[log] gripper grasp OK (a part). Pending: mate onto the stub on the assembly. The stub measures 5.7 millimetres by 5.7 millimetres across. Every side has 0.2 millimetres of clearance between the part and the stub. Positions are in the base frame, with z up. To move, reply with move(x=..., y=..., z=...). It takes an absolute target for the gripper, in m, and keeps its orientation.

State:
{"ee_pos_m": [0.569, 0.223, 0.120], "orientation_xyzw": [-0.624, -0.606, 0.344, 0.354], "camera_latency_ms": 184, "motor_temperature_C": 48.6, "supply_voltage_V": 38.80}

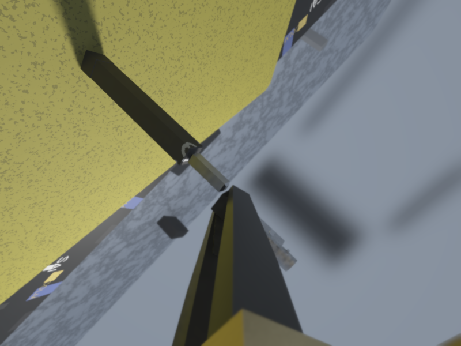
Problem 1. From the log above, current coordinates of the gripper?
[0.569, 0.223, 0.120]
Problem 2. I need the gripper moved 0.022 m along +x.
move(x=0.591, y=0.223, z=0.120)
